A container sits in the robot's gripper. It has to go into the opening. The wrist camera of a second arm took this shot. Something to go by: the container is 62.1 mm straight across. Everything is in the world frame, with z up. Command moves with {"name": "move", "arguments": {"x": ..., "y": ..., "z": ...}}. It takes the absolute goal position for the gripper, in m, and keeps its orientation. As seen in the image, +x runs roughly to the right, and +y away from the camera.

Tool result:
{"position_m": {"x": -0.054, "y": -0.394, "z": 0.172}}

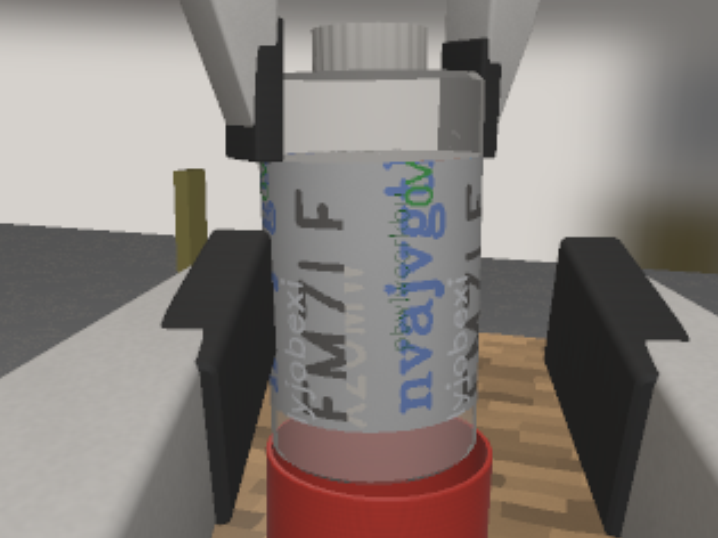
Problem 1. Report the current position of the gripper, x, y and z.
{"x": -0.054, "y": -0.394, "z": 0.172}
